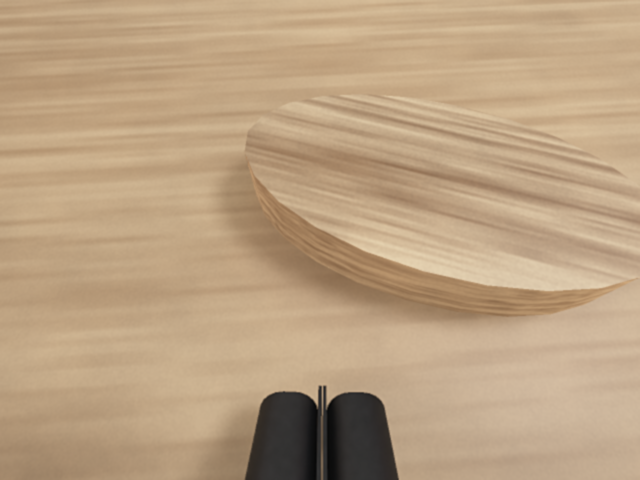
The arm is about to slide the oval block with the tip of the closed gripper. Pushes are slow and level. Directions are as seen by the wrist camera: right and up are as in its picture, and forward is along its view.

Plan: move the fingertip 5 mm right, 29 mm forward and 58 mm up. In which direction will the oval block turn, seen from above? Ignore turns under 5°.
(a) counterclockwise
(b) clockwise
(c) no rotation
b
